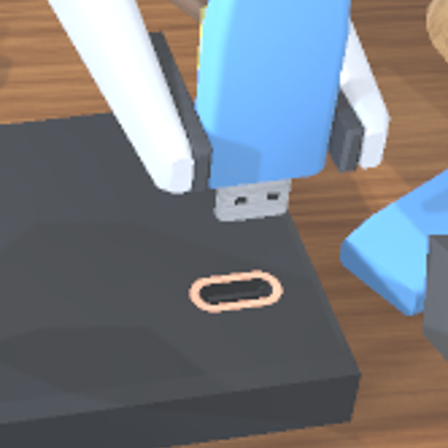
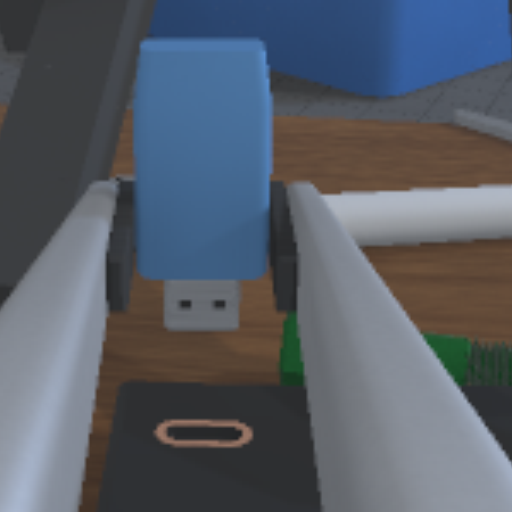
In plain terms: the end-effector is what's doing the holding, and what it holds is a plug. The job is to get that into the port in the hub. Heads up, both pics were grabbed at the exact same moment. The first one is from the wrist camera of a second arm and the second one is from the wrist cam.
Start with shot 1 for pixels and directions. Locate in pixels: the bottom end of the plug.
(250, 211)

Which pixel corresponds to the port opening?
(235, 291)

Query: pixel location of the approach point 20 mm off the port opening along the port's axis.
(249, 168)

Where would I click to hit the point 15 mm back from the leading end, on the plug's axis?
(264, 110)

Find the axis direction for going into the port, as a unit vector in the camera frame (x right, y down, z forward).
[0.03, 0.79, 0.61]

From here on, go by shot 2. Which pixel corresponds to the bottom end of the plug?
(201, 326)

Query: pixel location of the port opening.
(203, 433)

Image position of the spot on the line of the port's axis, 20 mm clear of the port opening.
(207, 278)

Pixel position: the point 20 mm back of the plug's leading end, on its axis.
(202, 156)

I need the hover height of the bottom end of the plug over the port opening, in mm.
14 mm

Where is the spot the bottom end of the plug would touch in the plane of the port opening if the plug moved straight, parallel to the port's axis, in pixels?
(199, 430)

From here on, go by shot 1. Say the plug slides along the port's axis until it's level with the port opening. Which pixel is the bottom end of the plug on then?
(241, 294)

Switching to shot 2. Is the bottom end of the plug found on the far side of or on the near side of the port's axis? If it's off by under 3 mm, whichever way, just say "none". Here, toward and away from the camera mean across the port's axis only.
none

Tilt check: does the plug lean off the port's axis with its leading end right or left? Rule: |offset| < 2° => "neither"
neither
